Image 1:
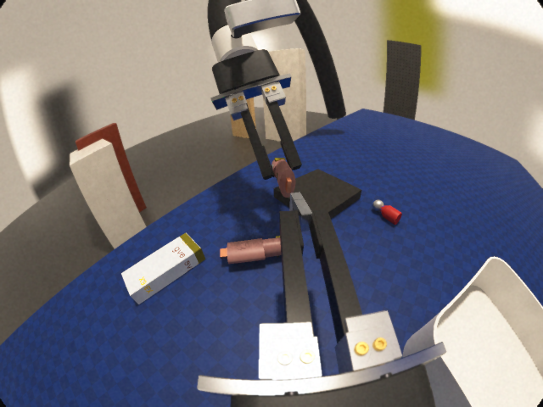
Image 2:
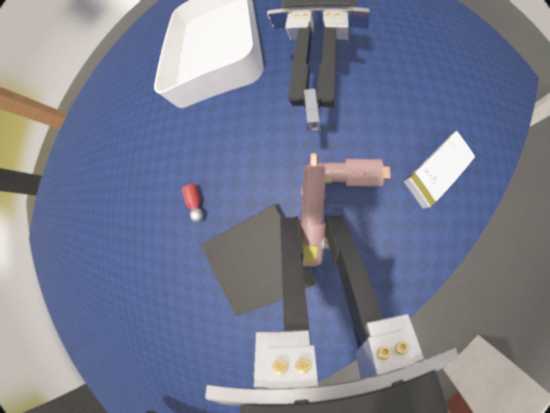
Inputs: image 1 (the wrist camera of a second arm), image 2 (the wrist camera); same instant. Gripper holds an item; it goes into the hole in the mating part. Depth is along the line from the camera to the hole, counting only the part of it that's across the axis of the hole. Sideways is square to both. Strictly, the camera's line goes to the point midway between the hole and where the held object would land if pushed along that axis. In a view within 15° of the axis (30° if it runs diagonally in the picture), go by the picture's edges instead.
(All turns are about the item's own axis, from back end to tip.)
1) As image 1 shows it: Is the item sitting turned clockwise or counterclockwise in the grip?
Clockwise
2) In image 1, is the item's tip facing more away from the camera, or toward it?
Toward
